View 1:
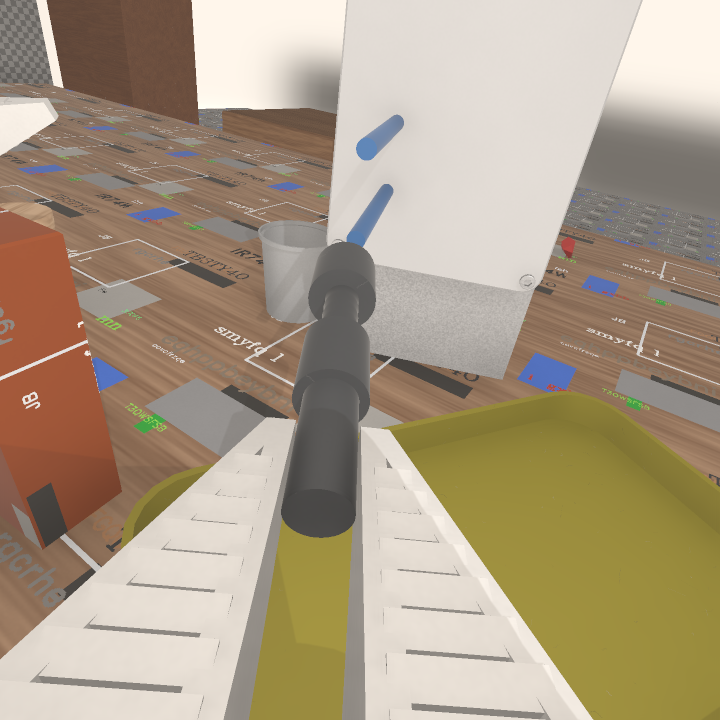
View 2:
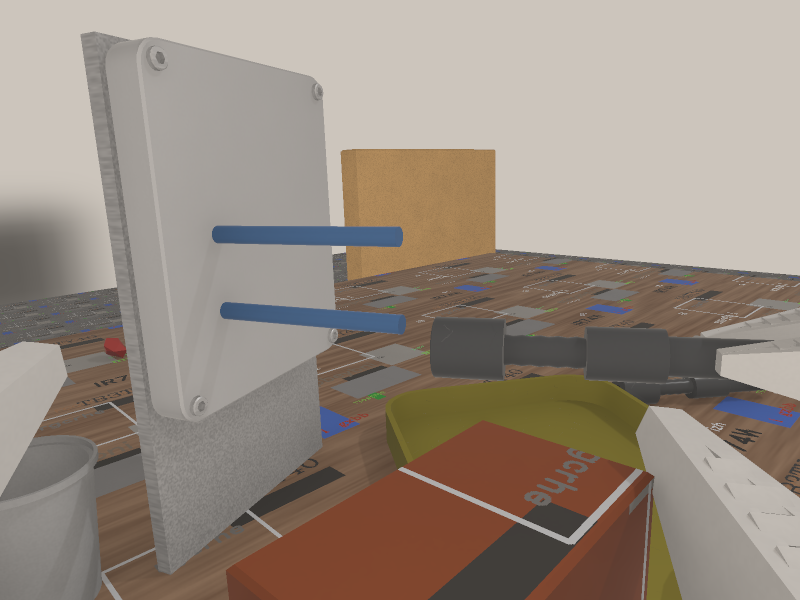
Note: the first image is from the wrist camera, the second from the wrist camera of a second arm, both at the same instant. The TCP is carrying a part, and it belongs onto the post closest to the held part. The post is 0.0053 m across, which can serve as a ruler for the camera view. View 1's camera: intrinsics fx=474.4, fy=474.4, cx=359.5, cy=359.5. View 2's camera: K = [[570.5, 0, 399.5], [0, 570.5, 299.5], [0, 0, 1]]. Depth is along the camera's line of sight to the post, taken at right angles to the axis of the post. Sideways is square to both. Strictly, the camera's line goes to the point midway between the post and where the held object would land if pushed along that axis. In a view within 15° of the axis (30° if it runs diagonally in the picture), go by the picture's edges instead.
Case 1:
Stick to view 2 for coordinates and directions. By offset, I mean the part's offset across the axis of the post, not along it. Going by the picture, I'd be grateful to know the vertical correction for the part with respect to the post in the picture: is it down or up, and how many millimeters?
Up, 5.1 mm
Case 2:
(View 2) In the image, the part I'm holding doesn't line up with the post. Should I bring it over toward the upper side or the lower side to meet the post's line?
upper
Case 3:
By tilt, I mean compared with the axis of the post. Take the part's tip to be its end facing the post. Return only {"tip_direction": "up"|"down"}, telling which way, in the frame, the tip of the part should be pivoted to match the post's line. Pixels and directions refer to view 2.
{"tip_direction": "up"}
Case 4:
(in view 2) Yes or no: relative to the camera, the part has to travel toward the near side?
Yes
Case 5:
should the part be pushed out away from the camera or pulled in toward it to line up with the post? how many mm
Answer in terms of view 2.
pulled in toward the camera, 1.3 mm
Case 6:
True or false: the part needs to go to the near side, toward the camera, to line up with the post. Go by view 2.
True
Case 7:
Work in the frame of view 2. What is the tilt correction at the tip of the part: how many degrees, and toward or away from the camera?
10° away from the camera
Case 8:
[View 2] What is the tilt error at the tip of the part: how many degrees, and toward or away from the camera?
10° toward the camera
